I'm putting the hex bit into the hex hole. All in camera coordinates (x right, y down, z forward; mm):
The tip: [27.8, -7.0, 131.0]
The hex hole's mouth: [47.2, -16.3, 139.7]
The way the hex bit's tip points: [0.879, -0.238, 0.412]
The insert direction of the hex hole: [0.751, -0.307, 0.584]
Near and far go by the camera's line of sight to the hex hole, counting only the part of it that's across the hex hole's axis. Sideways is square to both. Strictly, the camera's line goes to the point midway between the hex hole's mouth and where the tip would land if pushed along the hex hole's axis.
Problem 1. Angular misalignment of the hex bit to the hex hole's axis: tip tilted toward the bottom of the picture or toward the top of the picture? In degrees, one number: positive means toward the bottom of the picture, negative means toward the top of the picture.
7
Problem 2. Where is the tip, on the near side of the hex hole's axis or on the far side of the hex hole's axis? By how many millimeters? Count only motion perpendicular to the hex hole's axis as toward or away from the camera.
far side, 5.5 mm
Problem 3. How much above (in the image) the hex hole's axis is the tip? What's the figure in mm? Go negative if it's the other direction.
-1.0
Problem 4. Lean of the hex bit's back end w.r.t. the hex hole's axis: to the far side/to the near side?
far side
